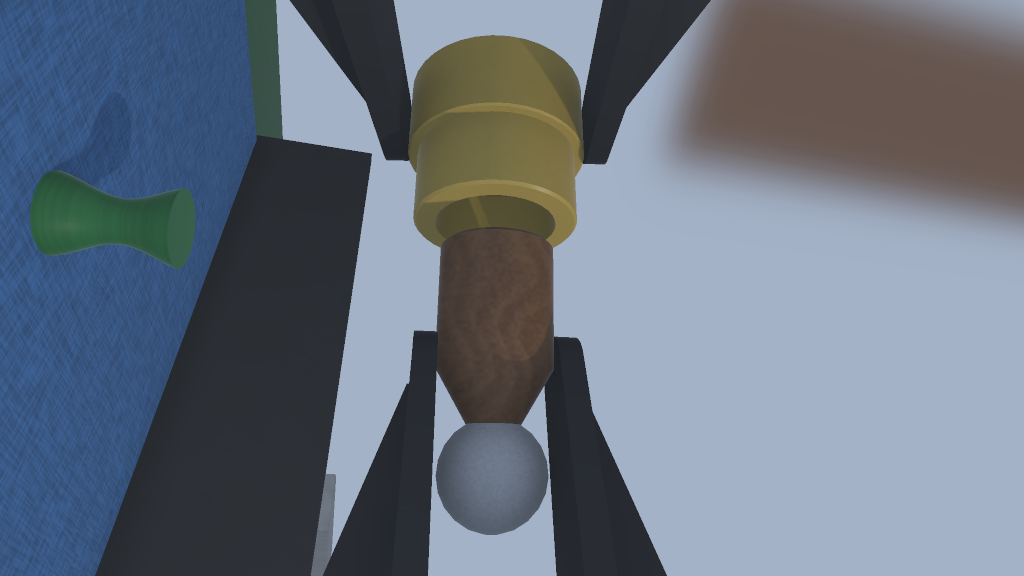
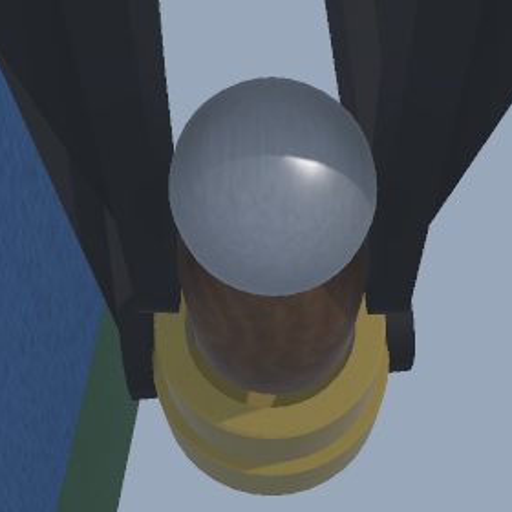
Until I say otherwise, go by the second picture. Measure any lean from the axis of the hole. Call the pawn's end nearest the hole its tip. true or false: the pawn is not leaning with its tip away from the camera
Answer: false
